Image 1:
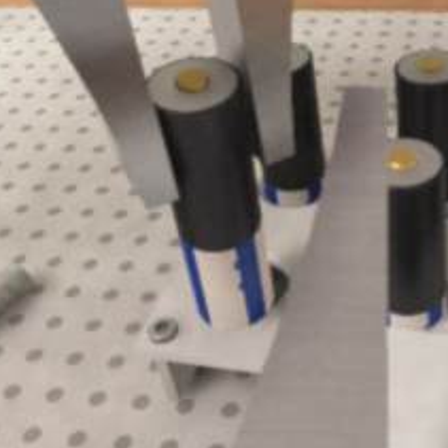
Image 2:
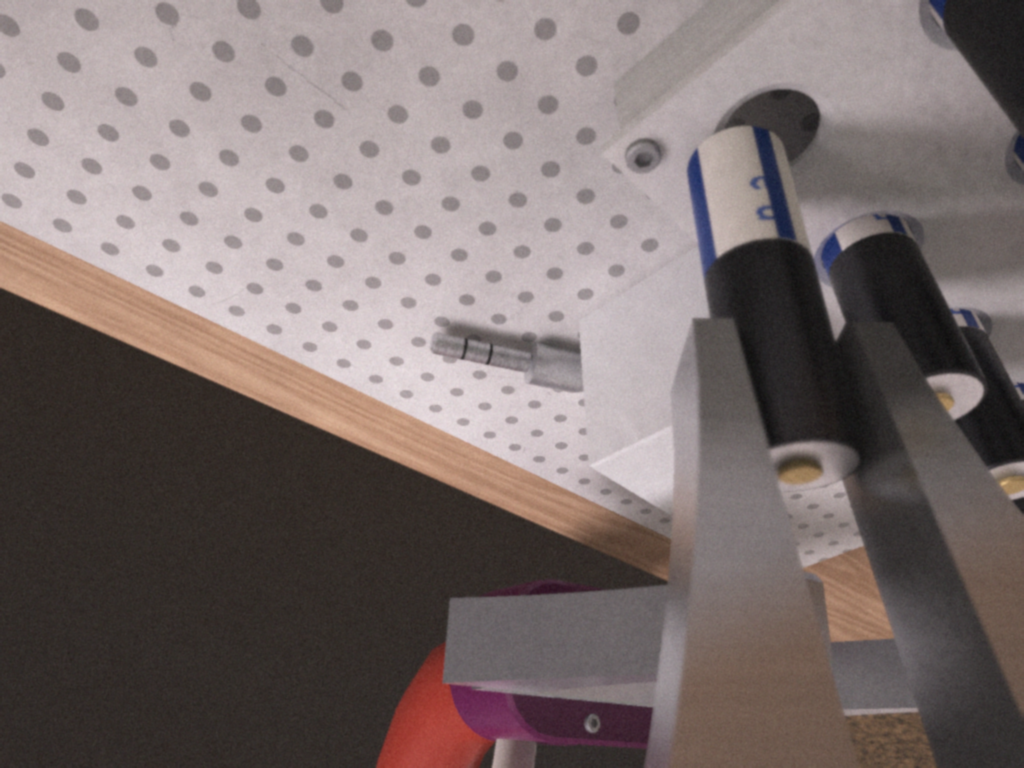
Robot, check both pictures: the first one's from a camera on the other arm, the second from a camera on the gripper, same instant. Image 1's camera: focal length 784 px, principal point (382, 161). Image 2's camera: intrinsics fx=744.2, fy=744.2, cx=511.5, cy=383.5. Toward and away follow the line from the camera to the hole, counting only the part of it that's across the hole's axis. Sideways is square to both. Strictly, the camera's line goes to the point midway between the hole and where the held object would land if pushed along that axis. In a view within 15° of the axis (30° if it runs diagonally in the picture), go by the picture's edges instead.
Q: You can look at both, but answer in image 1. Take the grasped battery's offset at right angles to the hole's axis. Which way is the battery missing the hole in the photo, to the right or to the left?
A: It's missing it to the left.
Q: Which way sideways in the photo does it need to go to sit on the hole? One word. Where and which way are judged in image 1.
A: right
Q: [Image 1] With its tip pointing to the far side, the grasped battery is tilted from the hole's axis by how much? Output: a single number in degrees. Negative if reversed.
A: 6
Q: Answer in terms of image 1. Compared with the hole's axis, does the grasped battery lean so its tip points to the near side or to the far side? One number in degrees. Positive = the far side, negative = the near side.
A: 6
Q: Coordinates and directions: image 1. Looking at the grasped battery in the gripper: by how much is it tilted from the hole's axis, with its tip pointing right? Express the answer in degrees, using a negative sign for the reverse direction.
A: -1
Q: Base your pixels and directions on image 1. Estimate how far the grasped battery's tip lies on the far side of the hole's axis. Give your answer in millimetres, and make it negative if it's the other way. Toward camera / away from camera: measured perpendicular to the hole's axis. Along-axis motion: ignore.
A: -6.2
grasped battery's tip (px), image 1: (235, 300)
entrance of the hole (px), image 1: (251, 281)
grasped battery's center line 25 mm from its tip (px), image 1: (221, 229)
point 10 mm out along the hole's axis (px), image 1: (244, 252)
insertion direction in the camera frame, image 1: [0.05, 0.80, 0.60]
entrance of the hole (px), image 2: (771, 139)
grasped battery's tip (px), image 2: (734, 163)
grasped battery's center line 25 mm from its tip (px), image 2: (755, 261)
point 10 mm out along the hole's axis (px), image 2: (783, 170)
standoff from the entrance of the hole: 1.1 mm
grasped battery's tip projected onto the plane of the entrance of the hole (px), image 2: (733, 160)
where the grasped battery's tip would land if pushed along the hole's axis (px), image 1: (236, 303)
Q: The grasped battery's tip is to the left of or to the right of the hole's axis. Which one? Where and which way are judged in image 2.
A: left
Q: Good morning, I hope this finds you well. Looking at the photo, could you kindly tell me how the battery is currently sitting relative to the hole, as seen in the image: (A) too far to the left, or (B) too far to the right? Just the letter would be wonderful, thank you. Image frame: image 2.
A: A
